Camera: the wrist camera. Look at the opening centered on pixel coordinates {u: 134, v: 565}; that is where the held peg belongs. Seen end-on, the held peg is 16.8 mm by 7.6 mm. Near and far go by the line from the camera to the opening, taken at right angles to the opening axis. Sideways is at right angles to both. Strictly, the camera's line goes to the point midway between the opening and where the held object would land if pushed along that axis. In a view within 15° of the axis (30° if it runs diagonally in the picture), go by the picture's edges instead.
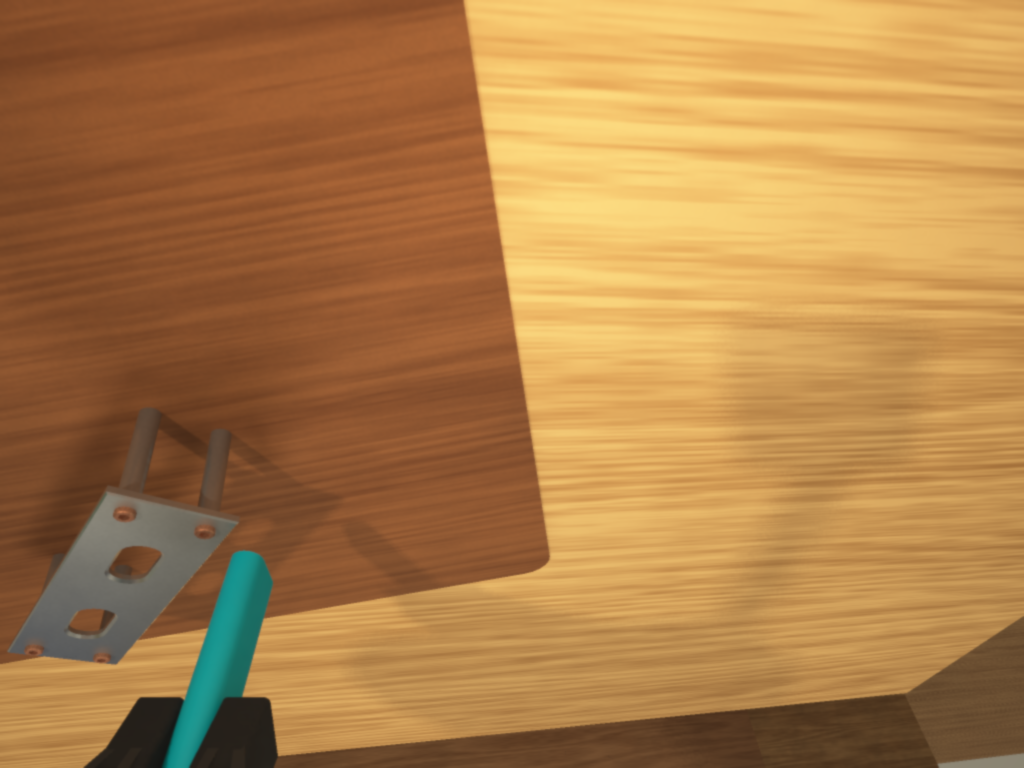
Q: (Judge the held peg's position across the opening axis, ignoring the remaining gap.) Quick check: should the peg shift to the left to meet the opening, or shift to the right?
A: It should shift to the left.
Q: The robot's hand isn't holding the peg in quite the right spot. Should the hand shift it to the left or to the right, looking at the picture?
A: It should shift it to the left.
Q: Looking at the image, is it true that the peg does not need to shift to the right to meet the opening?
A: Yes
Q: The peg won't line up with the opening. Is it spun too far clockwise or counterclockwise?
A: It's spun 38° too far counterclockwise.
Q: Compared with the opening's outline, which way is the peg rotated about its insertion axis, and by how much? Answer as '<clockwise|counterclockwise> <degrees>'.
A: counterclockwise 38
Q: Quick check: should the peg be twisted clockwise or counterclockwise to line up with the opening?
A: clockwise
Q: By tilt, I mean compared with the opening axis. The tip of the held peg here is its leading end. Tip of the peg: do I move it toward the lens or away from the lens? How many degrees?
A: Toward the lens, 3°
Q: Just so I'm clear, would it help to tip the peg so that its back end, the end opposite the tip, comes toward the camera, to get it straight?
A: No
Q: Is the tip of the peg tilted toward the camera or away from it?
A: away
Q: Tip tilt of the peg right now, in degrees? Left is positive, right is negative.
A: -9°
